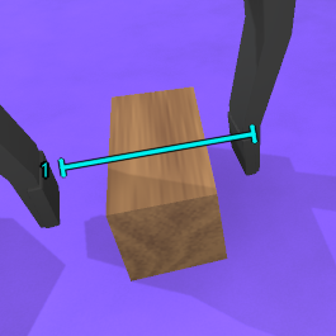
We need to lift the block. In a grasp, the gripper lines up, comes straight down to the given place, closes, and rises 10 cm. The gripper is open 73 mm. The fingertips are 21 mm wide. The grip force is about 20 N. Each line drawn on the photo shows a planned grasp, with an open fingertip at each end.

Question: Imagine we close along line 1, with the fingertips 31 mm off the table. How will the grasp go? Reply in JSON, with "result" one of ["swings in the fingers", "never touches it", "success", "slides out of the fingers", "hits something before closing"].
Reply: {"result": "success"}
